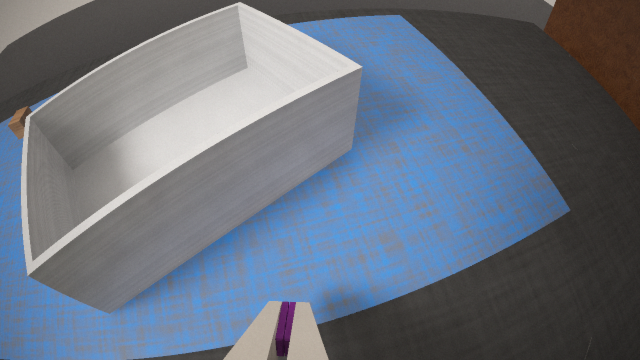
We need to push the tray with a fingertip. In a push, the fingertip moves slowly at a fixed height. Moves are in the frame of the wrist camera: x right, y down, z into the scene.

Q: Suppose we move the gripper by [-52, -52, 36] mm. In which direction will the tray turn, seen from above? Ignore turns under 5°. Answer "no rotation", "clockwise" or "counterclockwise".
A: no rotation

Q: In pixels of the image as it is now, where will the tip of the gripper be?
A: [191, 168]

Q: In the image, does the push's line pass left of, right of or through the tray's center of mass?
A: Through it

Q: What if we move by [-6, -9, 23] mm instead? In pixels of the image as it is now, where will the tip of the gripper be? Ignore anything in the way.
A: [279, 267]
